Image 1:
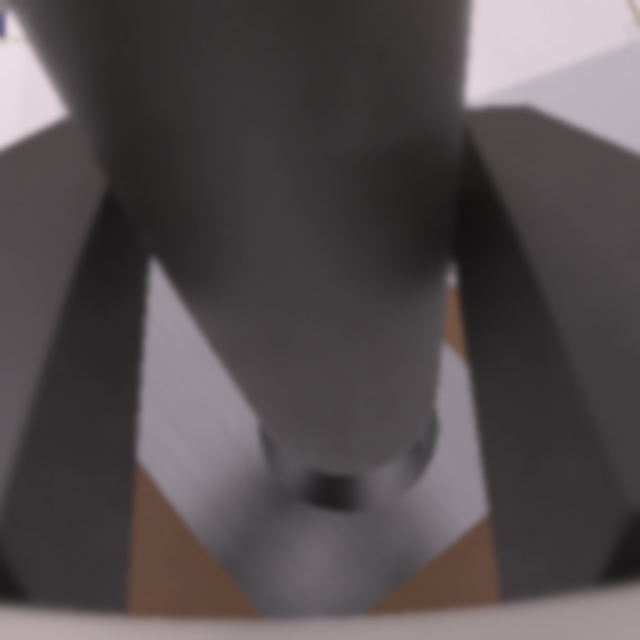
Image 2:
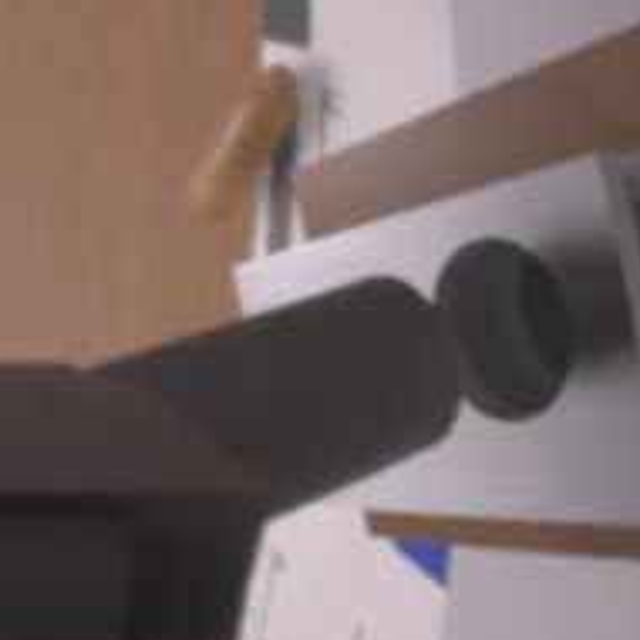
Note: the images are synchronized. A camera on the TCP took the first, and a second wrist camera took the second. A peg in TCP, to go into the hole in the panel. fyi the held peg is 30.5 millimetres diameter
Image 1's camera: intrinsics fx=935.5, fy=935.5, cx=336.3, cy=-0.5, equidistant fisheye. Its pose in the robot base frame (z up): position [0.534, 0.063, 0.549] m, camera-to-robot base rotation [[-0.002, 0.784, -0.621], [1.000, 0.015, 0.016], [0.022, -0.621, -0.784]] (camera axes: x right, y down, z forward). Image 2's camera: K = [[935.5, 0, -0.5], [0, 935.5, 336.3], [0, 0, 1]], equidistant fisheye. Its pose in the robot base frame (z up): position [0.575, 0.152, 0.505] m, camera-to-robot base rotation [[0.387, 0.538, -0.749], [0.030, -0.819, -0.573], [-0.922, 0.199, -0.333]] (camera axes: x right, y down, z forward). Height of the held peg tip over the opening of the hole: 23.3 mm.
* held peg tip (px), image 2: [405, 359]
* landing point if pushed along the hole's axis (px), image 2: [491, 332]
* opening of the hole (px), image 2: [498, 330]
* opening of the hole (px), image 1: [348, 425]
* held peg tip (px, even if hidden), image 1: [346, 389]
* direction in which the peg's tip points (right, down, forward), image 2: [0.92, -0.27, 0.28]
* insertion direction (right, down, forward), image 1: [-0.02, 0.62, 0.78]
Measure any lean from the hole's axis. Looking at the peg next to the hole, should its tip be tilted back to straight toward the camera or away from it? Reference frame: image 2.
Its tip should be tilted back away from the camera.
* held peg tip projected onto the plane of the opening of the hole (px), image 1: [342, 419]
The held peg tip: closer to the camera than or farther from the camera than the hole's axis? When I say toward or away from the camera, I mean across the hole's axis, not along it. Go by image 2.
farther
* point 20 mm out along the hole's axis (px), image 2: [425, 354]
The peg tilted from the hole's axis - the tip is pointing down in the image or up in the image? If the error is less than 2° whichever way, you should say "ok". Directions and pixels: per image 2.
up
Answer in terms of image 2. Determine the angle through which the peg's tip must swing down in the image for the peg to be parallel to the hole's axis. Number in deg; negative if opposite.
3.5
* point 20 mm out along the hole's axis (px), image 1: [352, 401]
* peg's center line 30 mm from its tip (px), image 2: [263, 416]
